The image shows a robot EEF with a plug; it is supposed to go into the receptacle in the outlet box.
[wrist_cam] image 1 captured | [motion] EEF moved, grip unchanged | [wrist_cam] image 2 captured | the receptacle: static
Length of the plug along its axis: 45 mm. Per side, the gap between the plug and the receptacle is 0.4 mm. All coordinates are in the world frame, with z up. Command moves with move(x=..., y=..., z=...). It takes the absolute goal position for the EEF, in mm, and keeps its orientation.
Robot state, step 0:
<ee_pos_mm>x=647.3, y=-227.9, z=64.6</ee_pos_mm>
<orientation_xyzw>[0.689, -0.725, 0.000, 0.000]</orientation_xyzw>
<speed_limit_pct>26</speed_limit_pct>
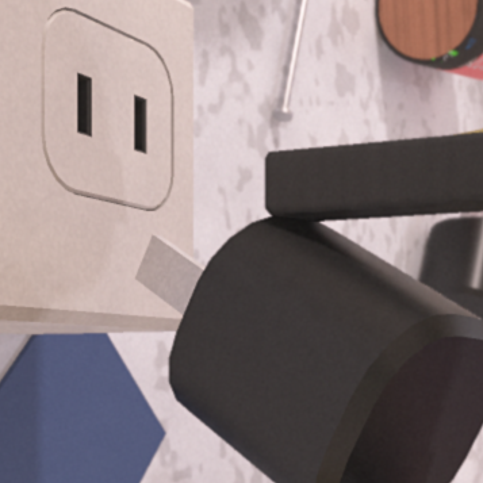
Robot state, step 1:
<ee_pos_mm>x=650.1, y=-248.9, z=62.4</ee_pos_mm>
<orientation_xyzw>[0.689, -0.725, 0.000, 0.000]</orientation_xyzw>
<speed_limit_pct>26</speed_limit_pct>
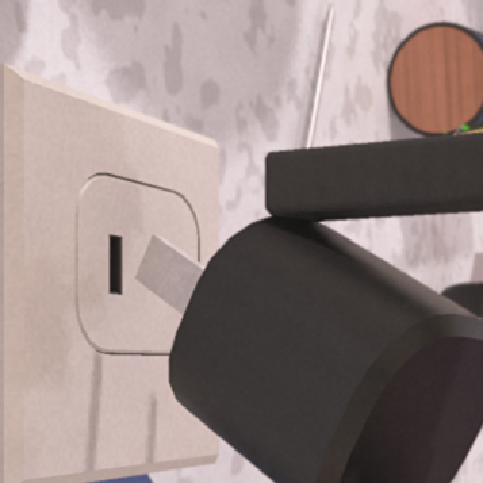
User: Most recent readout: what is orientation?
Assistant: [0.689, -0.725, 0.000, 0.000]

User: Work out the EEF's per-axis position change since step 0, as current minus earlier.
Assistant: x=2.8, y=-21.0, z=-2.2

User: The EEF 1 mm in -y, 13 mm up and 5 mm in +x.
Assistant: move(x=655.1, y=-249.9, z=75.4)
